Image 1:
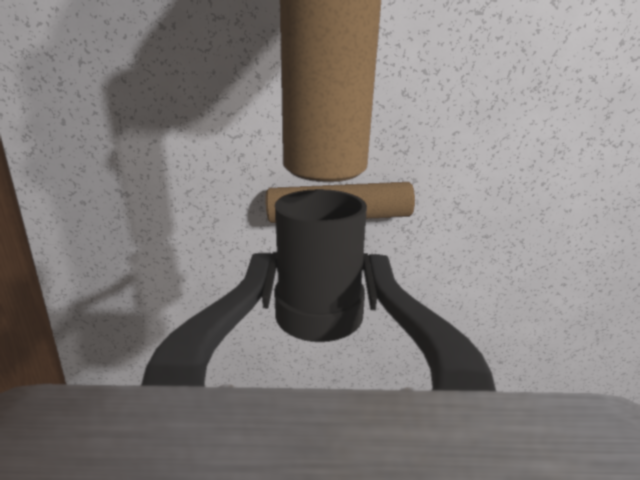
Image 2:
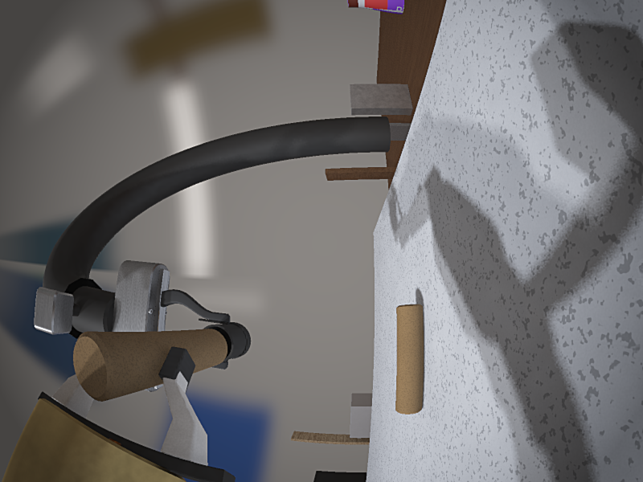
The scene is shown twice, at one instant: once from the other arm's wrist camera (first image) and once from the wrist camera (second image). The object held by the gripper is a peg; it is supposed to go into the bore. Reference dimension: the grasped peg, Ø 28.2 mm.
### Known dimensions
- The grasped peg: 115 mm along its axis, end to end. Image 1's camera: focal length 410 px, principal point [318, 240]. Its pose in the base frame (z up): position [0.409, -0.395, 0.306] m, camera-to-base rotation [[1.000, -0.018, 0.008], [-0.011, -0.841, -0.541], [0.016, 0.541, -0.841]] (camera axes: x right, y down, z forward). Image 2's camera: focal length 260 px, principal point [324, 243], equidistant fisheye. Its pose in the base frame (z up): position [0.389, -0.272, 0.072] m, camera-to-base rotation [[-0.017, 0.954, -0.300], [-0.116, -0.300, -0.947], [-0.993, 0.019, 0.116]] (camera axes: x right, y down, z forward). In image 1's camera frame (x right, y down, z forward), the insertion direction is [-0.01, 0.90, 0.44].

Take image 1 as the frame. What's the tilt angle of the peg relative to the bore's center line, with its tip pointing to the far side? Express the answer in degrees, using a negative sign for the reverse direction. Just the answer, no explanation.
3

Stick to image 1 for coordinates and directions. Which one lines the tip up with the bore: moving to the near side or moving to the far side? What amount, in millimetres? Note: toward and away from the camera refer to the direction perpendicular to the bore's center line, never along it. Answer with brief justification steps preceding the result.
Image 1: tip at [324, 169], bore at [320, 204]
Image 2: tip at [211, 346], bore at [215, 343]
Let g be the gap along the axis, d the offset away from image 1's camera, and s the offset to the right in image 1
s ≈ 1.2 mm
In image 1 it looks 11.5 mm out along the axis: 0.93 g + 0.36 d = 11.5
In image 2 it looks 3.2 mm out along the axis: 0.41 g - 0.86 d + 0.3 s = 3.2
Solving: g = 11.5 mm, d = 2.2 mm
Answer: 2.2 mm to the near side

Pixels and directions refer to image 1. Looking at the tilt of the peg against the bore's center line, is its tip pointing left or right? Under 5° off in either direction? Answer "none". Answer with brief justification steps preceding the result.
Tip at [324, 169]
30 mm back along its center line: [328, 73]
If it were straight, that would be at [326, 73]
The difference has a component of 1.4 px right
At about 3.31 px/mm, that's 1.4 / 3.31 = 0.4 mm
Its tail end leans asin(0.4 / 30) = 1° that way, so its tip points left
Answer: none
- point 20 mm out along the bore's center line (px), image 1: [321, 145]
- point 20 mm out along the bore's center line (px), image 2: [204, 345]
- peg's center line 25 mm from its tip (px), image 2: [195, 350]
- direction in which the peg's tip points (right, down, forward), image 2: [0.05, 0.27, 0.96]
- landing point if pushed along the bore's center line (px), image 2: [217, 345]
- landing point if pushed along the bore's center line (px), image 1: [324, 201]

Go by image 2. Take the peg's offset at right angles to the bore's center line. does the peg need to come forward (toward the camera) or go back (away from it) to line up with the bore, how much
back, 1.7 mm

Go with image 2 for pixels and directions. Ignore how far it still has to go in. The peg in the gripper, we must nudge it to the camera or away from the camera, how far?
Away from the camera, 1.7 mm.
